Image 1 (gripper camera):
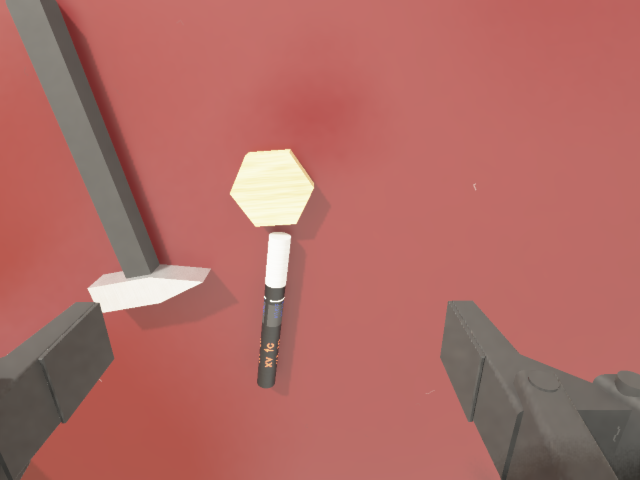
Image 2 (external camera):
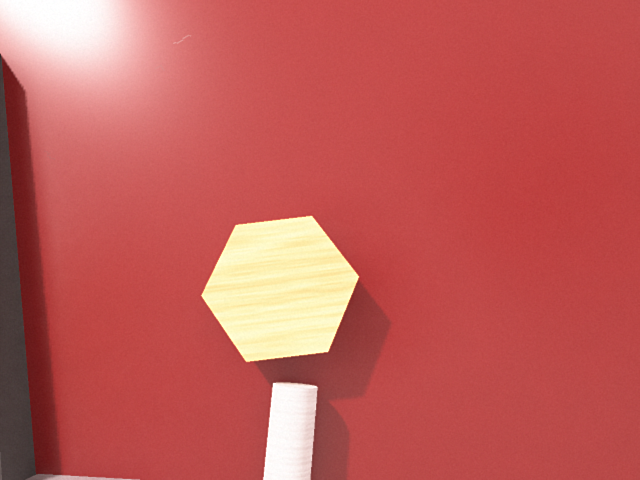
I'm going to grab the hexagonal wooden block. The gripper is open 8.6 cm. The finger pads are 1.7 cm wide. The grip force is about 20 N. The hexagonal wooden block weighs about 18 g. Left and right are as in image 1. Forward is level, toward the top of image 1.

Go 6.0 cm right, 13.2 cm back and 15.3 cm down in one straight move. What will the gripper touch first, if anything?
Nothing
